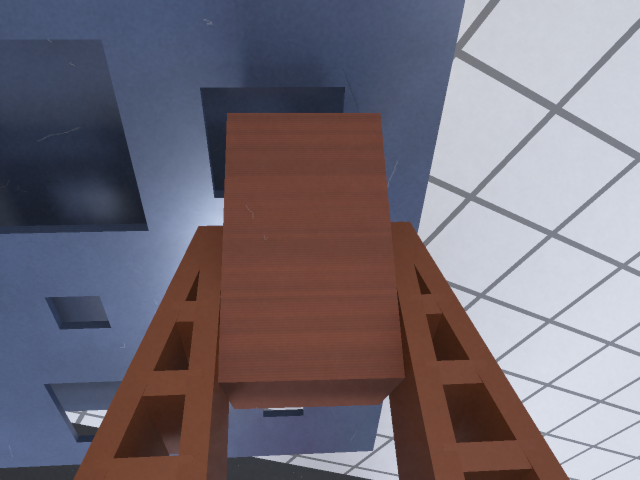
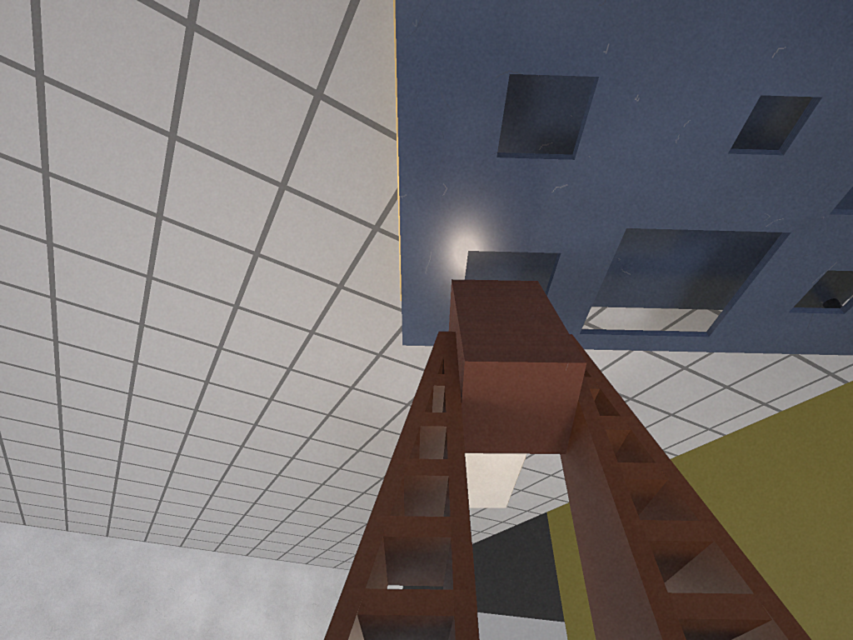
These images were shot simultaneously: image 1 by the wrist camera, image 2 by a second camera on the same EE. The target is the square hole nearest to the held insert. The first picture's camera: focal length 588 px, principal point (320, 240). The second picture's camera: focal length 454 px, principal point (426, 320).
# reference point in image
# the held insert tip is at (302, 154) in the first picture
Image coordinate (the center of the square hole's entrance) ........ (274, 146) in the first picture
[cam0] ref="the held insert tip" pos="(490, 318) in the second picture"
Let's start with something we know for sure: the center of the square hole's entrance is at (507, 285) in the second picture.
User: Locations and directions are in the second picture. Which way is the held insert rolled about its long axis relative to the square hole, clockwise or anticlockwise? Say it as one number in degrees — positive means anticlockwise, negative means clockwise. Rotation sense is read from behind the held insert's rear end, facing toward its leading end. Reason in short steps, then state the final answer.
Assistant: Across its leading end, its midline runs from (449, 317) to (532, 319)
Matched to the square hole, that would run from (449, 317) to (532, 319)
So it's rolled about 0°
Answer: 0

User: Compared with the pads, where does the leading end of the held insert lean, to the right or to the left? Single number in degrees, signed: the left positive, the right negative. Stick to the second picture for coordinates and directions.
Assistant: 1

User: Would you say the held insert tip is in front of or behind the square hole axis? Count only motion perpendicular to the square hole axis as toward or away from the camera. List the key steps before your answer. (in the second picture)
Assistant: The second picture: leading end at (490, 318), square hole at (507, 285)
The first picture: leading end at (302, 154), square hole at (274, 146)
Let g be the gap along the axis, d the offset away from the second picture's camera, and s the offset to the right in the second picture
s ≈ -6.3 mm
In the second picture it looks 9.2 mm out along the axis: 0.71 g + 0.7 d + 0.02 s = 9.2
In the first picture it looks 1.4 mm out along the axis: 0.59 g - 0.78 d + 0.2 s = 1.4
Solving: g = 9.5 mm, d = 3.7 mm
Answer: Behind

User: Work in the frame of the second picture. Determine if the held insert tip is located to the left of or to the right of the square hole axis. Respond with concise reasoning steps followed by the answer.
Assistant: Leading end at (490, 318), square hole at (507, 285)
Gap along the axis ≈ 9.5 mm
Pushed straight in, it lands at (488, 296)
Its miss has a component of 20.2 px to the left
Scale that way ≈ 3.21 px/mm
Offset = 20.2 / 3.21 = 6.3 mm
Answer: Left

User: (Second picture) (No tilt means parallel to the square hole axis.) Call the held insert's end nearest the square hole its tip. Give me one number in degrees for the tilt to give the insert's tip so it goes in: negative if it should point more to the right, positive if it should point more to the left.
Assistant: -5°

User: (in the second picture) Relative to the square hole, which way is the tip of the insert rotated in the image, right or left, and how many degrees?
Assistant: Left, 5 degrees

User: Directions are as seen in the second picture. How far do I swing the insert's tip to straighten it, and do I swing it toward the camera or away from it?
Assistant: 20°, toward the camera

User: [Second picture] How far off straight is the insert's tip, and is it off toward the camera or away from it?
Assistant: 20°, away from the camera
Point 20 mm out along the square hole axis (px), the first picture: (275, 213)
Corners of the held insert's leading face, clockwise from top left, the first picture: (227, 113), (380, 112), (363, 186), (239, 187)
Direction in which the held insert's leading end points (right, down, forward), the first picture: [-0.04, -0.92, 0.40]
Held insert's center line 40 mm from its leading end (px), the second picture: (515, 400)
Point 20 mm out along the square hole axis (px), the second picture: (514, 335)
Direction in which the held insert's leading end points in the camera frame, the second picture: [-0.01, -0.47, 0.88]
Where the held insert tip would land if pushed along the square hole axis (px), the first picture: (300, 124)

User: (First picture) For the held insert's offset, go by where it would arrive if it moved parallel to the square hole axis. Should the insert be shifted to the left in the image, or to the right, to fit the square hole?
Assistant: It should be shifted to the left.

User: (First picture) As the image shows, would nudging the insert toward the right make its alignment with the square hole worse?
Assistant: Yes
